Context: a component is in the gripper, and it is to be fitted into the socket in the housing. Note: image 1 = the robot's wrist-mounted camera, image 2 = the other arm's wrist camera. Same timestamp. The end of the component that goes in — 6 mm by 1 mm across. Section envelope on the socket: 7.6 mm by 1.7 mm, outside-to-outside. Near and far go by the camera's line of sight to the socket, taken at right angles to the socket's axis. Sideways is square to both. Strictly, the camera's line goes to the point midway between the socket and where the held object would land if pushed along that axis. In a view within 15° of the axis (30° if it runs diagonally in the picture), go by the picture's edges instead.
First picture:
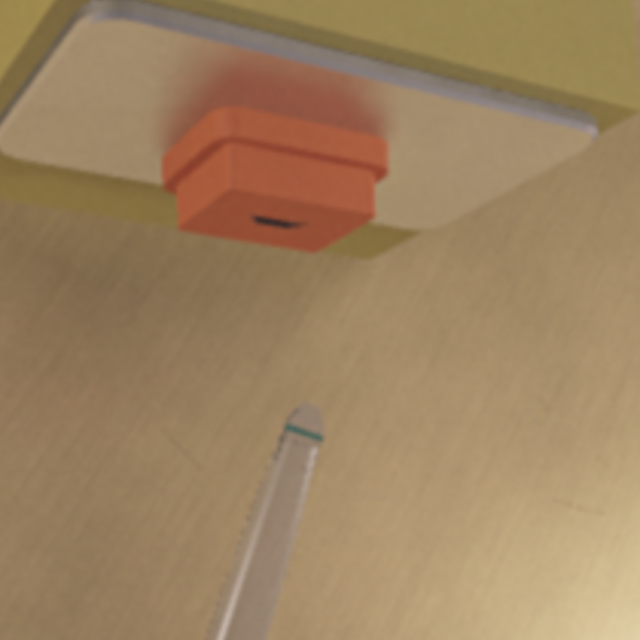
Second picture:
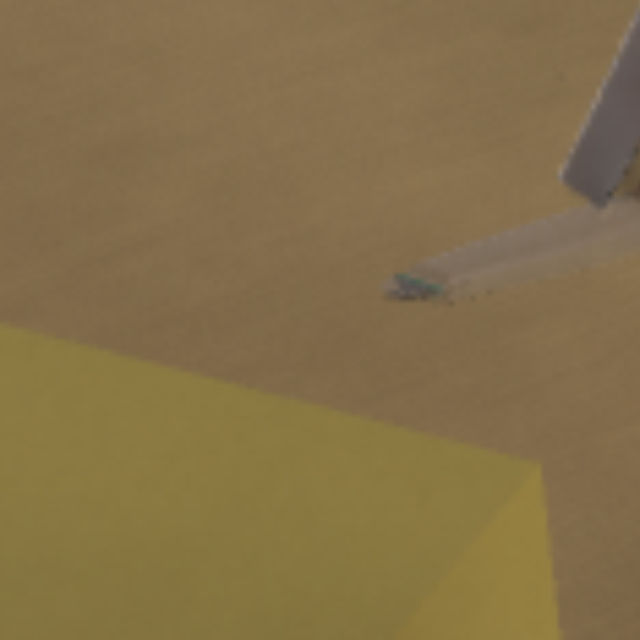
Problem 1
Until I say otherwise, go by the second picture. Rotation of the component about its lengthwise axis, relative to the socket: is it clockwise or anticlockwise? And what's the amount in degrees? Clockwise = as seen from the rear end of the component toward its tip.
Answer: Hard to tell from this view: probably between 24° clockwise and 6° anticlockwise. A closer look or another angle would help.

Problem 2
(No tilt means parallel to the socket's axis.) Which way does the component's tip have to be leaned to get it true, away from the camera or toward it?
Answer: Away

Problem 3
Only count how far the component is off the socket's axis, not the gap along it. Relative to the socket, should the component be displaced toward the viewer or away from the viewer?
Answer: Away from the viewer

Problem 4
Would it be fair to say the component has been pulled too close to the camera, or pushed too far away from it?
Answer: pulled

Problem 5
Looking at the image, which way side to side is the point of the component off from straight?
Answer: Left

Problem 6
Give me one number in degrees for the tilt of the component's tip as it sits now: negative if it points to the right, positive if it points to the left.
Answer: +21°

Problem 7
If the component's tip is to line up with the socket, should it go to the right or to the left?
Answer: right

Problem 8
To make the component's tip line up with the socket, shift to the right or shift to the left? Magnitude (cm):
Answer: right, 0.44 cm

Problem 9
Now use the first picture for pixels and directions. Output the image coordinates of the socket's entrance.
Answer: [275, 223]

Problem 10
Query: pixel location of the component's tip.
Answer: [310, 404]

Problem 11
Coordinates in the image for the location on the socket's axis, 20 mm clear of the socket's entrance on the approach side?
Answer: [280, 368]

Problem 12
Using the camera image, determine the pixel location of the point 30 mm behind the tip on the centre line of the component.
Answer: [239, 629]

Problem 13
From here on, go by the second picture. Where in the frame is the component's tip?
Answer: [391, 296]

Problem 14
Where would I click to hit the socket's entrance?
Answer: [250, 510]

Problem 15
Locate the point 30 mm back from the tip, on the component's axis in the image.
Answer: [602, 233]

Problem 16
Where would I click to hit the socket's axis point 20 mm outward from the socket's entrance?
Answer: [375, 380]

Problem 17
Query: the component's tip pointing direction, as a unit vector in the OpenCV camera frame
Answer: [-0.53, 0.19, -0.83]

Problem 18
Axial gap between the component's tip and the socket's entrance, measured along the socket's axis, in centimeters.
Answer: 2.59 cm

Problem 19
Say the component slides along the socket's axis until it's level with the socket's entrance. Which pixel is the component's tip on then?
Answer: [228, 459]

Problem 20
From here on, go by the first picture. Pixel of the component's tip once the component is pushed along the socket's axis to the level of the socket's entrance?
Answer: [304, 210]
